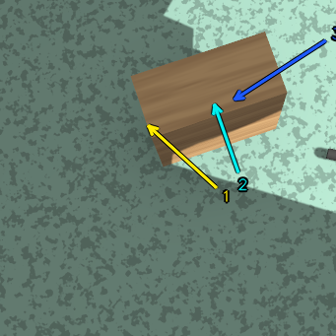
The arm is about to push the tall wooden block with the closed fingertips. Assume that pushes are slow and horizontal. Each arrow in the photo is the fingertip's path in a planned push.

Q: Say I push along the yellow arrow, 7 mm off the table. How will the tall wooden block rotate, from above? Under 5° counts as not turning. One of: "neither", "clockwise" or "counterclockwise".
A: clockwise
